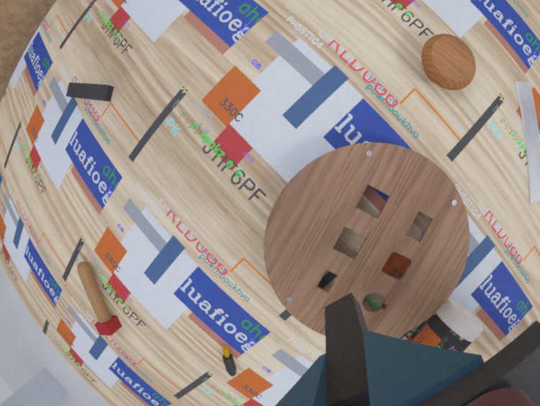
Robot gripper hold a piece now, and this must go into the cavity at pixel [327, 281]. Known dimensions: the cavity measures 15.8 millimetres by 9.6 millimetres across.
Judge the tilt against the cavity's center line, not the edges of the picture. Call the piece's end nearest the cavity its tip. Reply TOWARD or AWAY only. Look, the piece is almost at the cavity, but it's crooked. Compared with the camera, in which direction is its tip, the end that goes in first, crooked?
AWAY
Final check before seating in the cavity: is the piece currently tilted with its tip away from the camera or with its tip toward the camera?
It is tilted with its tip 5° away from the camera.
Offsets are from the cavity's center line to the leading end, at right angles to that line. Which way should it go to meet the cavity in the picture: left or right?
Left
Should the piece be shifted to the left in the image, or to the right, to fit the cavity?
It should be shifted to the left.
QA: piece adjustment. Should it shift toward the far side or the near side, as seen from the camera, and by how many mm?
Far side, 17 mm
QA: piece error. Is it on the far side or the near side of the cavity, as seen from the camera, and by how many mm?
Near side, 17 mm
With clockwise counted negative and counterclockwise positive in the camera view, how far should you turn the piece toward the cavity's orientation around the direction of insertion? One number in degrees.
+31°
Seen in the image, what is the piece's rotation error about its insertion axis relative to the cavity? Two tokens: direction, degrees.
clockwise 31
